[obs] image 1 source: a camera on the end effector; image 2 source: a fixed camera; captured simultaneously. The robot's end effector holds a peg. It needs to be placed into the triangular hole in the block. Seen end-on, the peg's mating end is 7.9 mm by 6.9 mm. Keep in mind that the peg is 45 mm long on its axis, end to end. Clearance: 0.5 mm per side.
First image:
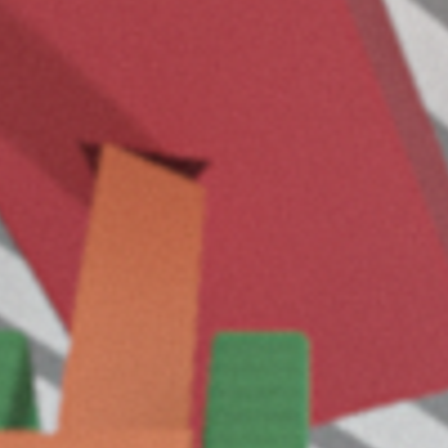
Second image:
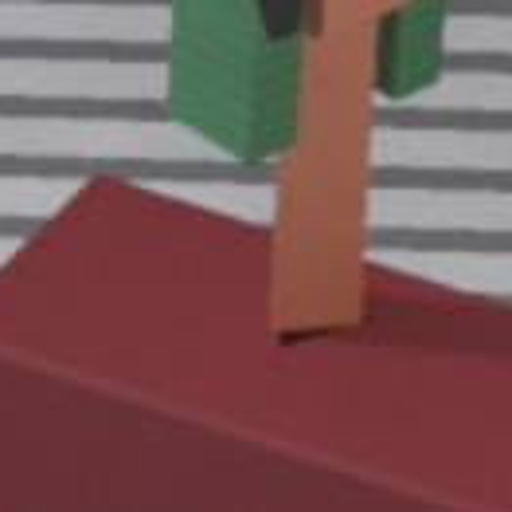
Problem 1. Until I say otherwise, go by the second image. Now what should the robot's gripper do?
Turn the peg 20° counterclockwise, as seen from its rear end. Then slide it straight in.
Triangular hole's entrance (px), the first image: (140, 184)
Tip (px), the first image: (141, 189)
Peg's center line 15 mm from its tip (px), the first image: (123, 319)
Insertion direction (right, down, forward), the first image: [-0.02, -0.59, 0.81]
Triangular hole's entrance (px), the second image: (310, 316)
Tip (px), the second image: (308, 312)
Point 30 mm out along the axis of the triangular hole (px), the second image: (332, 8)
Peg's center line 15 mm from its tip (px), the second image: (315, 162)
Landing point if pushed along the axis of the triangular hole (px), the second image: (308, 315)
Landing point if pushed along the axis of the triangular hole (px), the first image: (141, 187)
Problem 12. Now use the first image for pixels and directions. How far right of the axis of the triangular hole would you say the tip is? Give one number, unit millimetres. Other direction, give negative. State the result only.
0.1
